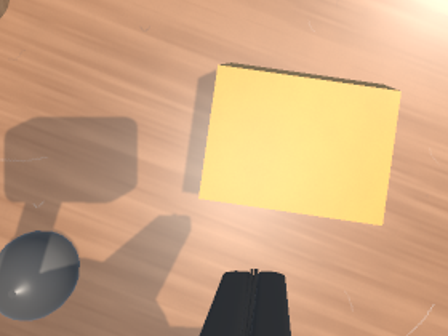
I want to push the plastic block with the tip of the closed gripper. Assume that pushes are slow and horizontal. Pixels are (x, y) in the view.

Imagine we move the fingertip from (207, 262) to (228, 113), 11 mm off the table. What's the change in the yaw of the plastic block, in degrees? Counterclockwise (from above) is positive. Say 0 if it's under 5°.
-34
